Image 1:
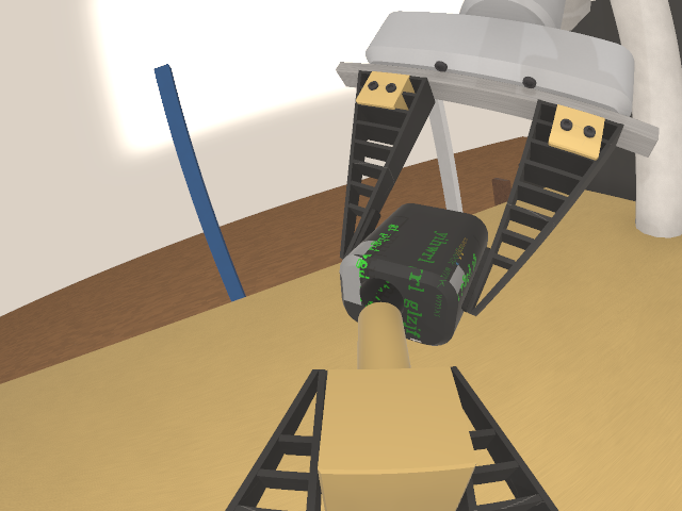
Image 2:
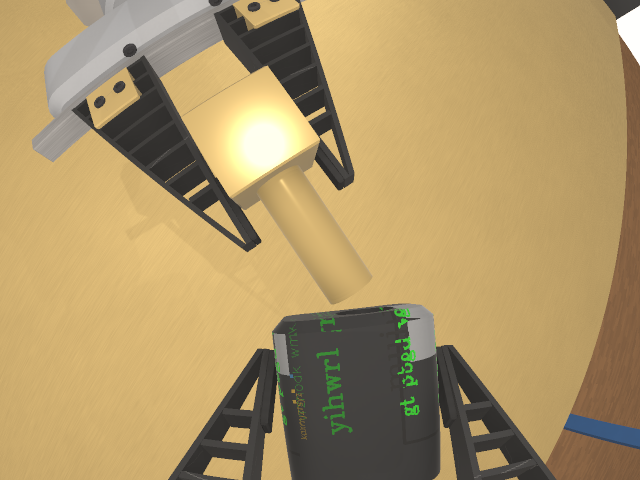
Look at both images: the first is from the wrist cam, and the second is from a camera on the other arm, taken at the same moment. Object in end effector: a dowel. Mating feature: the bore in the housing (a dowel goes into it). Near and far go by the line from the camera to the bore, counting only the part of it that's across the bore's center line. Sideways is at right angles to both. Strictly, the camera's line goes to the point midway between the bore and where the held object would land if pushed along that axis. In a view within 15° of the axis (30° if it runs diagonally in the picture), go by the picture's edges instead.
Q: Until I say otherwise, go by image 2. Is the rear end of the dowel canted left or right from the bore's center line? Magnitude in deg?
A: 27.3 degrees left

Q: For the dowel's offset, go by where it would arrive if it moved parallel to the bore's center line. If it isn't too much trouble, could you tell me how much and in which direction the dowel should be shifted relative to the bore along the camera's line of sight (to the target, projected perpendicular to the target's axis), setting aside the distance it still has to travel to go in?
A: 2.8 mm toward the camera

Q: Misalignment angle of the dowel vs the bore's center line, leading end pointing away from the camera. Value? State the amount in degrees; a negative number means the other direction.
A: 12.8

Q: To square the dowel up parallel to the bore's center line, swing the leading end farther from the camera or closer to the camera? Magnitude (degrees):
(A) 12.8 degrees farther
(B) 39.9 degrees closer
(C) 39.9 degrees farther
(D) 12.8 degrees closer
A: D

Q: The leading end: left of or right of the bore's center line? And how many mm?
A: 2.7 mm left
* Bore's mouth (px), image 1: (381, 299)
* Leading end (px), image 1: (380, 320)
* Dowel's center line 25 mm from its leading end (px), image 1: (385, 381)
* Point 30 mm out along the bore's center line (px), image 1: (325, 368)
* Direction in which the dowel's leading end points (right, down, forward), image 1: [0.02, -0.40, 0.91]
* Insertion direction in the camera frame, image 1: [0.50, -0.47, 0.73]
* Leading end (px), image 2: (351, 289)
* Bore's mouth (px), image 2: (364, 310)
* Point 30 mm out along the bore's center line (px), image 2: (351, 191)
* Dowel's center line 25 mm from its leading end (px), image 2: (295, 206)
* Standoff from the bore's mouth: 5.5 mm
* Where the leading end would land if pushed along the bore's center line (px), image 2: (353, 311)
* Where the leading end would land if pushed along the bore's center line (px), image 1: (388, 309)

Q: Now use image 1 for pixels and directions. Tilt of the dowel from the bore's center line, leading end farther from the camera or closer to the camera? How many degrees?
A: 21.2 degrees farther

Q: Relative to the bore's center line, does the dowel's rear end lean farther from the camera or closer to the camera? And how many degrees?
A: 21.2 degrees closer
